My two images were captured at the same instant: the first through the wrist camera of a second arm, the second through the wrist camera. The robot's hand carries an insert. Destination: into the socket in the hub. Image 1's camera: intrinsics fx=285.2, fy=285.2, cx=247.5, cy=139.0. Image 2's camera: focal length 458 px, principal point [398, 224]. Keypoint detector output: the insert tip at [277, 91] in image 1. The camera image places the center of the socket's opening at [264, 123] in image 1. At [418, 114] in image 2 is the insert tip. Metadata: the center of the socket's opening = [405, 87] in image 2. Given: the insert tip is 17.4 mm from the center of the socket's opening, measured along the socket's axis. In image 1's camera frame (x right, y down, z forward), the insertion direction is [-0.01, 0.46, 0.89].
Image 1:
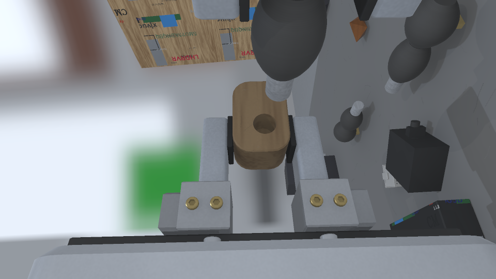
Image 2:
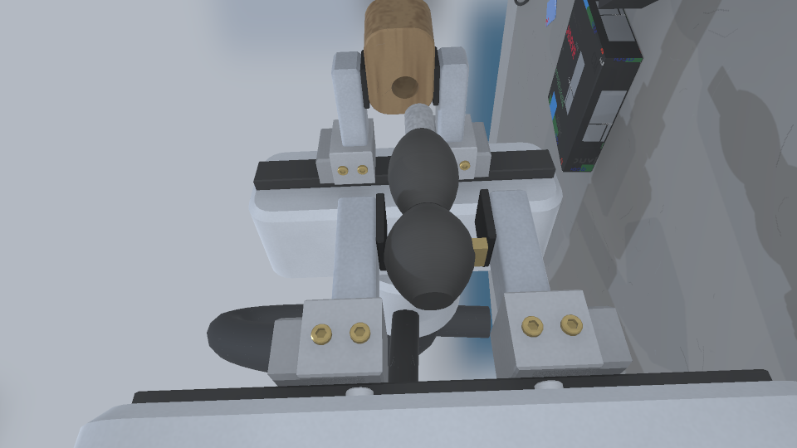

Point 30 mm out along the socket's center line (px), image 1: [270, 74]
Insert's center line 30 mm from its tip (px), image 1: [289, 22]
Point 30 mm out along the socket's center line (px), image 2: [408, 149]
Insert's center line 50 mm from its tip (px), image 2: [428, 243]
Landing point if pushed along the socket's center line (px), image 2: [416, 80]
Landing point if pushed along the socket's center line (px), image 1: [273, 117]

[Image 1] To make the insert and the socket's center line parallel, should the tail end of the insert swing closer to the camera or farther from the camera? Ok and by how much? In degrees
0.0°

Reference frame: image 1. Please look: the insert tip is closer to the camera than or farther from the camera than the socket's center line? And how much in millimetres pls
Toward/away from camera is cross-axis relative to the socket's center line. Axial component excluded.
Farther, 4 mm

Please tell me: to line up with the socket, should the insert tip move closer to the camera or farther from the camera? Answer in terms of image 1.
Closer
